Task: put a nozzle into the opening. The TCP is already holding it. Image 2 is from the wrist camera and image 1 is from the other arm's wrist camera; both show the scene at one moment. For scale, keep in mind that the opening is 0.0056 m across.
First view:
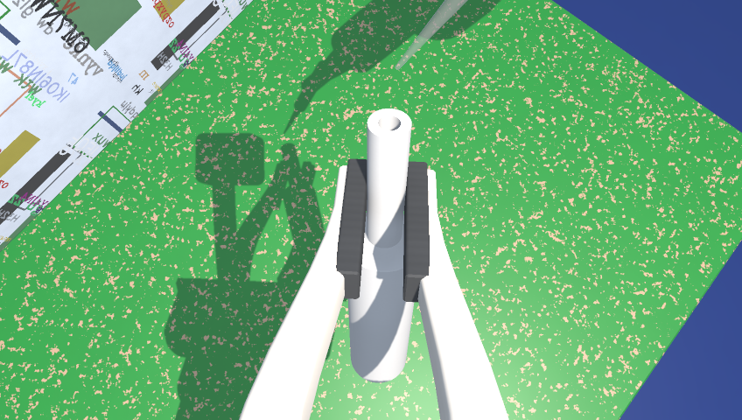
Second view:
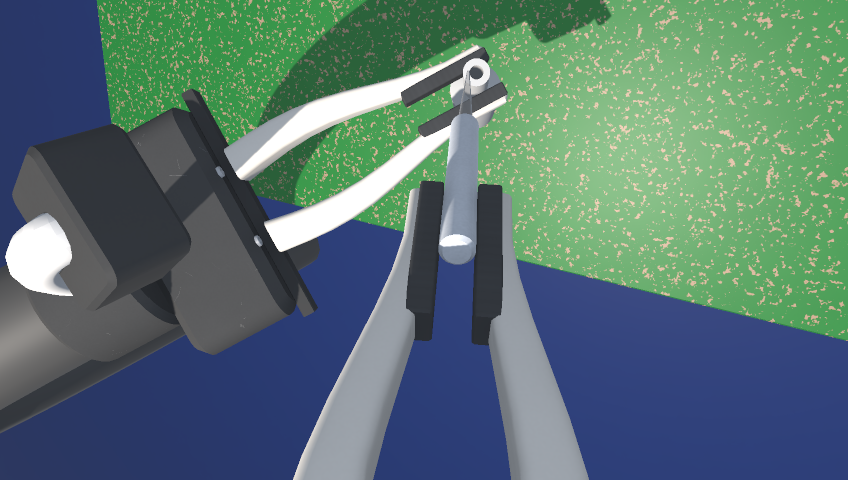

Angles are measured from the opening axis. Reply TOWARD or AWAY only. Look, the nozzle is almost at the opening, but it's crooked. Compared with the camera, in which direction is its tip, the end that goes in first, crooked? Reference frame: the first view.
AWAY
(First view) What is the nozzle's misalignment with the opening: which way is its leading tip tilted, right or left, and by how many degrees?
Left, 26 degrees
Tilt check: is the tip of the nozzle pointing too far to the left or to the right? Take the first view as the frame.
left
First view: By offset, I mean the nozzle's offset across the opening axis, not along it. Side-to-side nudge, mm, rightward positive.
-1.1 mm
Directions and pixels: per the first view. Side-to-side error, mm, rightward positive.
1.1 mm
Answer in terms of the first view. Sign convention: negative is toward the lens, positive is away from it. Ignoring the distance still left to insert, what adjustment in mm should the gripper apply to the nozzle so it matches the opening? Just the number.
4.2
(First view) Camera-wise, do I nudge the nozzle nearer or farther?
farther
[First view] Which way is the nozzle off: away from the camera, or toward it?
toward
